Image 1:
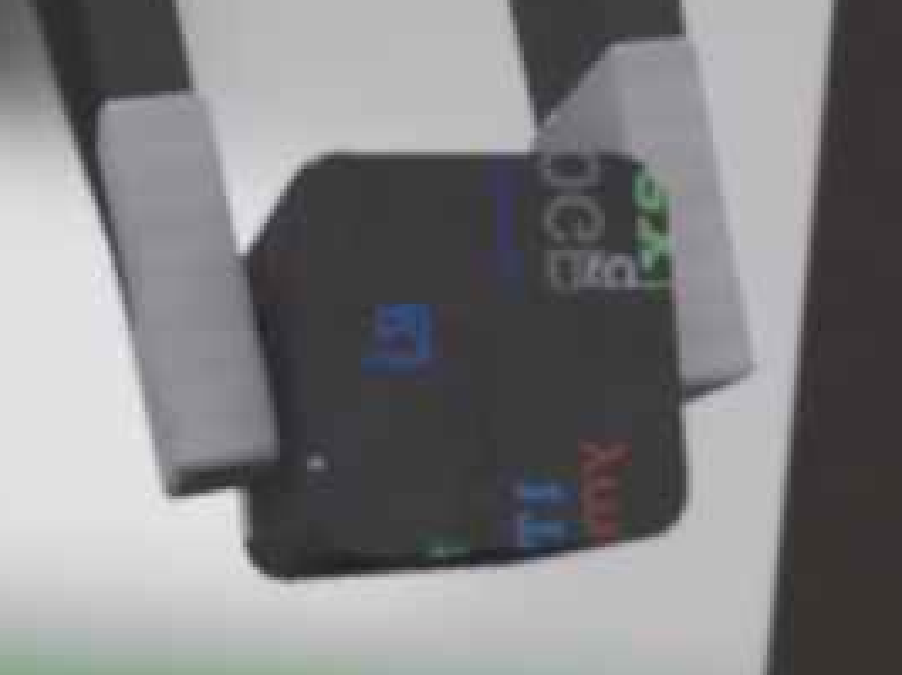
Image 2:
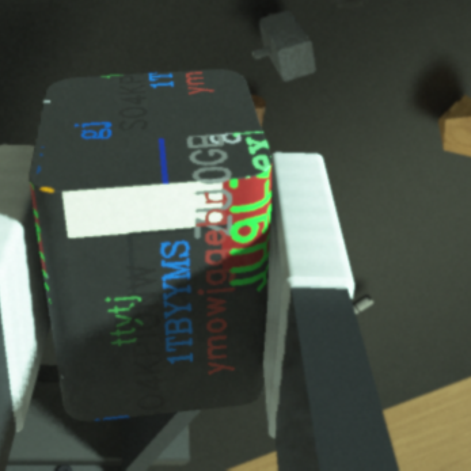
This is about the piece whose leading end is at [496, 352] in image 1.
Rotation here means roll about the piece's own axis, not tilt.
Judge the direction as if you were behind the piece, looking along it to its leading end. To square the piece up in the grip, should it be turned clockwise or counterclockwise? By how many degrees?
clockwise, 6°
